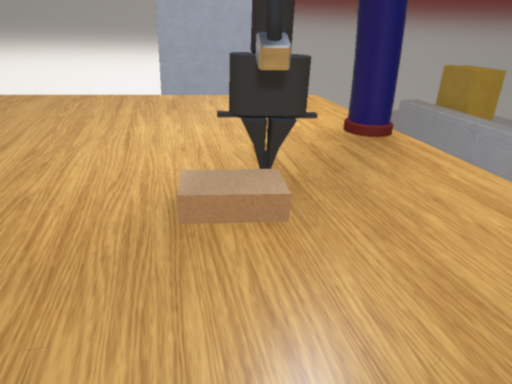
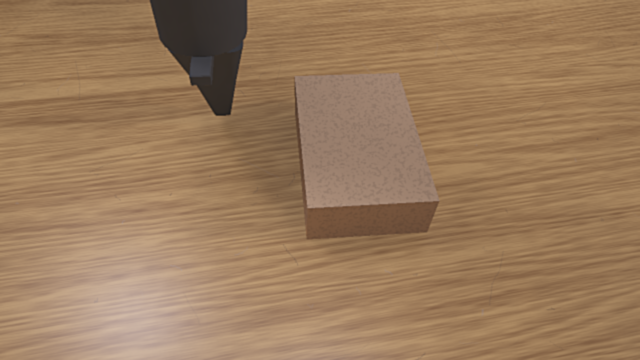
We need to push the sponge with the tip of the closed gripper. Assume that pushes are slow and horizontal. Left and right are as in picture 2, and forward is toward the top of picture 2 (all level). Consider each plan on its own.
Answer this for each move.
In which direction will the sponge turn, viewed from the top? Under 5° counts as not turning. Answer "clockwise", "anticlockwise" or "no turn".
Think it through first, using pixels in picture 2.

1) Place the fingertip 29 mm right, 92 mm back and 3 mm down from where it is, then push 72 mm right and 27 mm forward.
Center of mass: [356, 149]
Path: [255, 229] to [381, 193]
Looking along the push, its line passes 30 mm right of the center of mass.
Pushing on the right turns it counterclockwise.
Answer: anticlockwise

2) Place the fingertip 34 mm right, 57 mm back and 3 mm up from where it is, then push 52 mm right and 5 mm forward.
Center of mass: [356, 149]
Path: [268, 175] to [355, 171]
Looking along the push, its line passes 14 mm right of the center of mass.
Pushing on the right turns it counterclockwise.
Answer: anticlockwise
